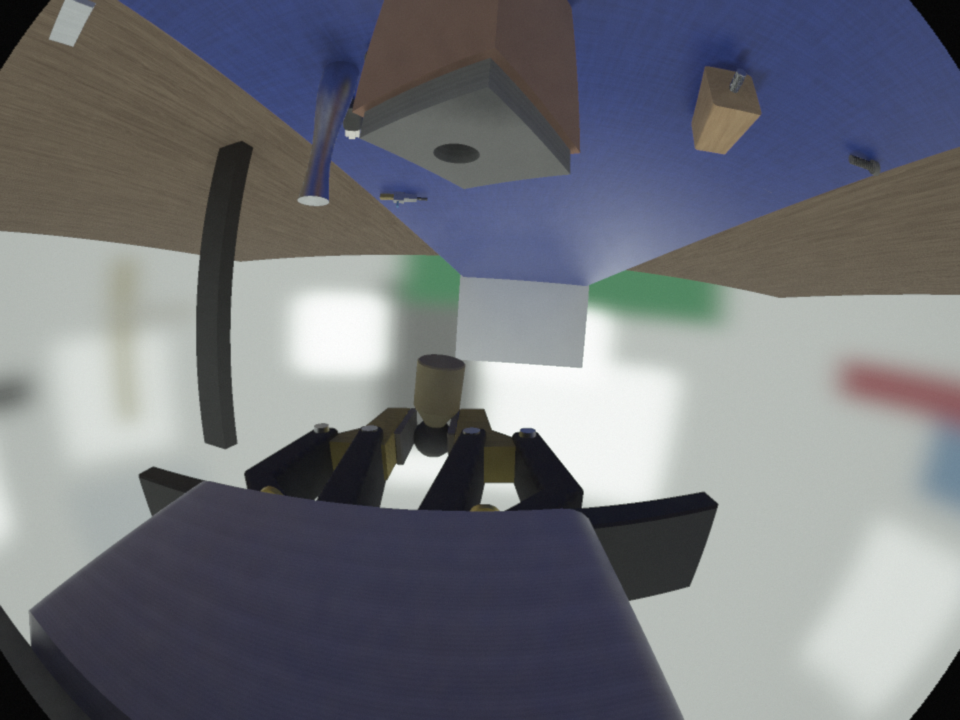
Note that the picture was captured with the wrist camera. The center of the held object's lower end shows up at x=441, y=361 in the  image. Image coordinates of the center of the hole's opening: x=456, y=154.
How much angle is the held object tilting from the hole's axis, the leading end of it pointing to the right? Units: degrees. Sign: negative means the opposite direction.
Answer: 4
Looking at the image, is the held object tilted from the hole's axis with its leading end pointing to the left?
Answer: no
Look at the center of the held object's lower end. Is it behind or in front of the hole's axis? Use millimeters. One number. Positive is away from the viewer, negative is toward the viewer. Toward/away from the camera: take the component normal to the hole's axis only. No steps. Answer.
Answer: -2.1
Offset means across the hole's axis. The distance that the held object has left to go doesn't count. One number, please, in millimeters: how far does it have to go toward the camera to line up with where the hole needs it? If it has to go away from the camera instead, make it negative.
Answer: -2.1 mm
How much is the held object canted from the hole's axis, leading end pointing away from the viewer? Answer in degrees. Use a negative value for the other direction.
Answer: -10
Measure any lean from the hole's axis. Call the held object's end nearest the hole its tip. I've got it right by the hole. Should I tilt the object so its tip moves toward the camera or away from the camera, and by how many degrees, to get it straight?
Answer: Tip away from the camera, 10°
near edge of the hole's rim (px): x=457, y=143
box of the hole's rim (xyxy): [433, 143, 479, 163]
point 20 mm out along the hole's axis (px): x=451, y=206
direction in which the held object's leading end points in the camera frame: [0.14, -0.95, -0.28]
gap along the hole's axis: 71.2 mm
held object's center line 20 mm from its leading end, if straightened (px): x=439, y=420
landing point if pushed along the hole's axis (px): x=457, y=151
